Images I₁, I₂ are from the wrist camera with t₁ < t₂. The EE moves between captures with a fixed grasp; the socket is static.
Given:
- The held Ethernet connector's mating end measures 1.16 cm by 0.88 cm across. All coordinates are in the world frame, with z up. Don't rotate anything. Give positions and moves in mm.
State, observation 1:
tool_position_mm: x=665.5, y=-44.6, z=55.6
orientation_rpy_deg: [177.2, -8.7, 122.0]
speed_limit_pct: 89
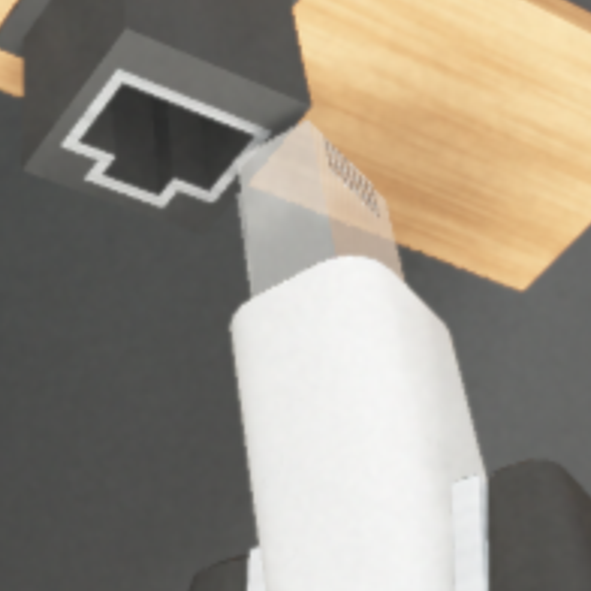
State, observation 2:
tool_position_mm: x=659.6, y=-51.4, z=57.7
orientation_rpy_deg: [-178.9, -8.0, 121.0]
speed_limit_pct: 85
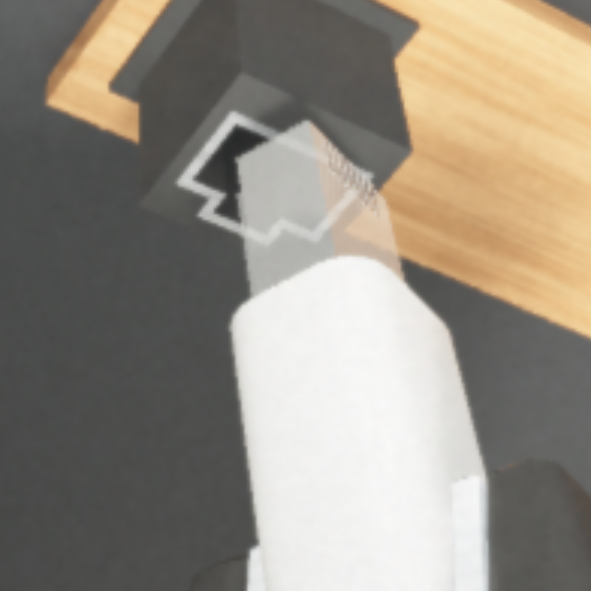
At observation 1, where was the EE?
x=665.5, y=-44.6, z=55.6

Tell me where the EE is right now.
x=659.6, y=-51.4, z=57.7

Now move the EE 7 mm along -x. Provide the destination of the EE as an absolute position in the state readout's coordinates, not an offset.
x=652.6, y=-51.4, z=57.7
